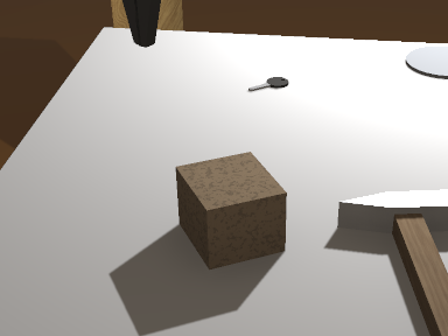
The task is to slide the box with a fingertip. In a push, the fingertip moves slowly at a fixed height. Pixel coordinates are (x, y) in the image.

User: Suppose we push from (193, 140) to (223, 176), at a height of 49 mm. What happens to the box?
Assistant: It slides along with almost no turn.
